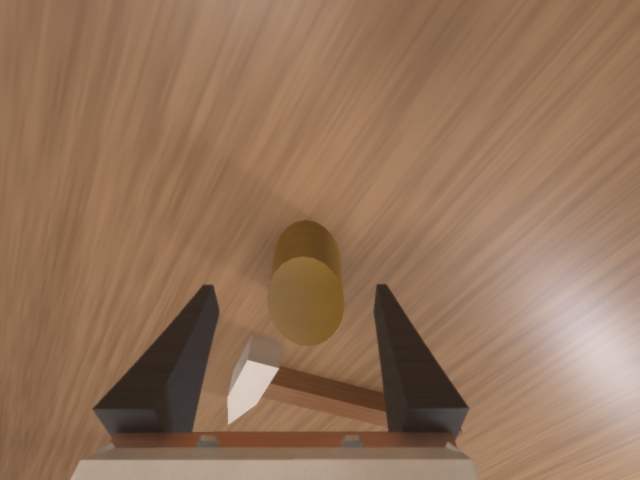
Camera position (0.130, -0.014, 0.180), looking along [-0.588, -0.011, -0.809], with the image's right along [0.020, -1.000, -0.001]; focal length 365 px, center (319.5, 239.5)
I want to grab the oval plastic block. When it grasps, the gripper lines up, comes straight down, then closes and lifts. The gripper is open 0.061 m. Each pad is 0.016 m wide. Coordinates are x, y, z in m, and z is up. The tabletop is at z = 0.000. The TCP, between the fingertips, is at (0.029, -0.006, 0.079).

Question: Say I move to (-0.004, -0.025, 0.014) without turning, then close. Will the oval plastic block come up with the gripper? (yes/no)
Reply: no
